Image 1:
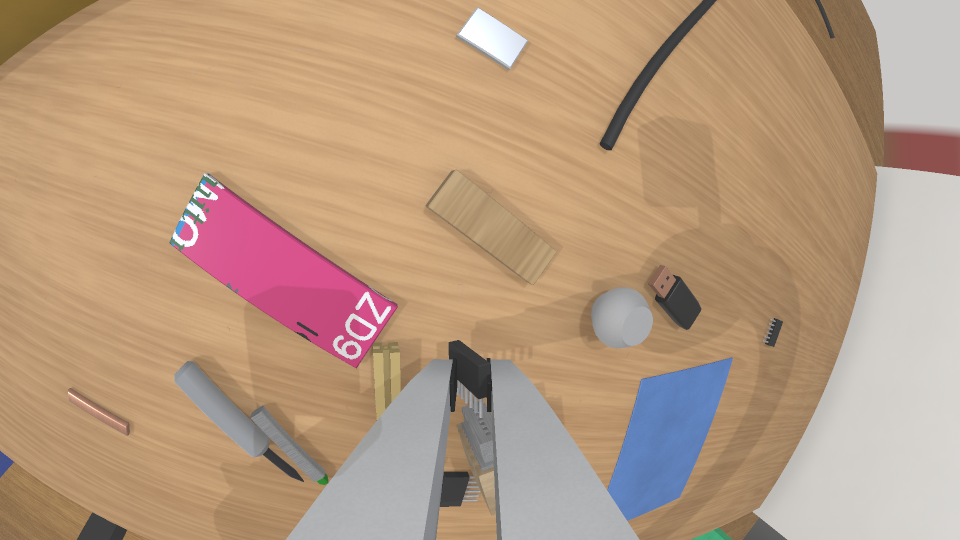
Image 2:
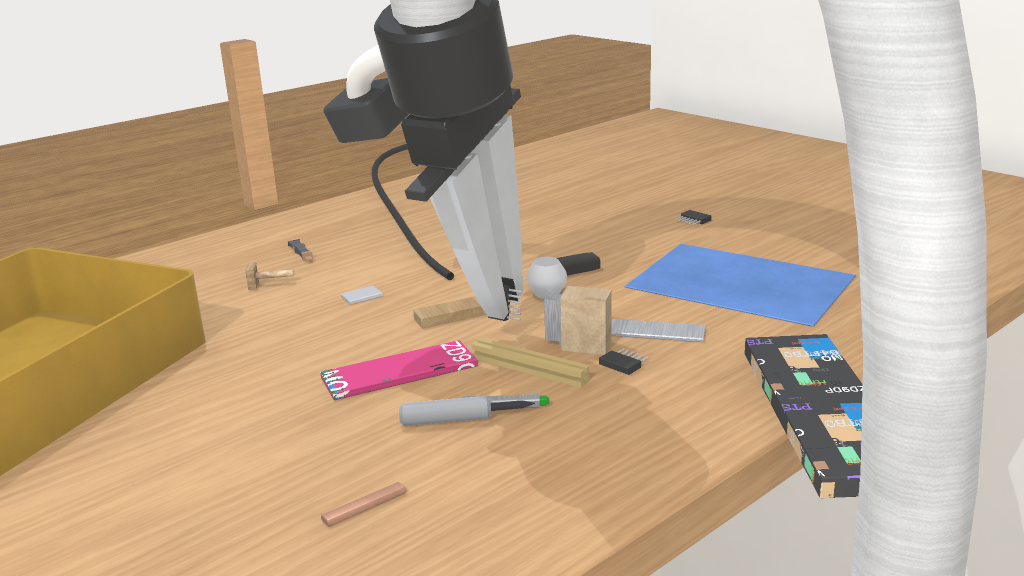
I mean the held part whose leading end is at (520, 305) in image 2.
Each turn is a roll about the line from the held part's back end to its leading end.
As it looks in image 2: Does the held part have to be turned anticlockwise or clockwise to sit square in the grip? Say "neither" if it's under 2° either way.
anticlockwise
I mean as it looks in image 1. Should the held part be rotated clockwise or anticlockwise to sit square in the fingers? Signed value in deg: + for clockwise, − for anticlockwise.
30
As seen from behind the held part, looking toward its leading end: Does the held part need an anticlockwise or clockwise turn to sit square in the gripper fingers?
clockwise
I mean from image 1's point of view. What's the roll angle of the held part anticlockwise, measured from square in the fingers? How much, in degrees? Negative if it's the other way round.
30
